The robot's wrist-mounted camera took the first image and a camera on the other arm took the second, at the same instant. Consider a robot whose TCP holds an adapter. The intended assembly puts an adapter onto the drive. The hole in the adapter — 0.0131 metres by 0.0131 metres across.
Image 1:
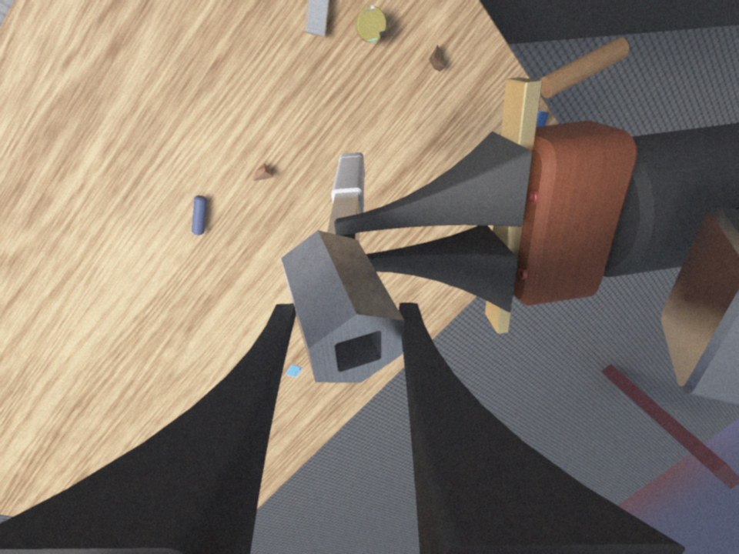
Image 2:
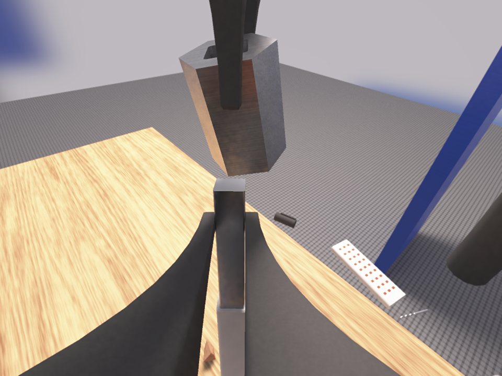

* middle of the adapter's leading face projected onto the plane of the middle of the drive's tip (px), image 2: (248, 180)
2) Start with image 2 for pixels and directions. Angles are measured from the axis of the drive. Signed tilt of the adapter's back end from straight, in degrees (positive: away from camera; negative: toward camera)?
-19°
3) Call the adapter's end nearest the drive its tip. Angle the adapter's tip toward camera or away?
toward
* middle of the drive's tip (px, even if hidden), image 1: (340, 266)
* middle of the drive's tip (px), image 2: (229, 184)
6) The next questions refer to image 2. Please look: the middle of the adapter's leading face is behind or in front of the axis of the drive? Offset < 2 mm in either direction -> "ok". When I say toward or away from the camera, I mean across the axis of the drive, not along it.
behind
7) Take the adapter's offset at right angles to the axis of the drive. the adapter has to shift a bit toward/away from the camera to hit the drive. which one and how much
toward, 4.3 mm
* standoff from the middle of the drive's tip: 12.0 mm
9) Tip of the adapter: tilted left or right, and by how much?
Right by 11°
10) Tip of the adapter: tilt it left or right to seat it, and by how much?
Left by 11°
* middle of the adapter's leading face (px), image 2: (248, 153)
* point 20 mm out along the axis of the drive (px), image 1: (336, 295)
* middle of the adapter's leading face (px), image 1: (322, 265)
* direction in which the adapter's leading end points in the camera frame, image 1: [-0.34, -0.62, 0.70]
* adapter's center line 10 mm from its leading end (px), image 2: (244, 132)
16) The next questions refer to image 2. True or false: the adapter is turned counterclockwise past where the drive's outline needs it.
False
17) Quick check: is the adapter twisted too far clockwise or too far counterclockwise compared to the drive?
clockwise
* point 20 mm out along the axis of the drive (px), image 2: (228, 136)
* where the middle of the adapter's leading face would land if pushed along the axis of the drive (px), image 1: (325, 249)
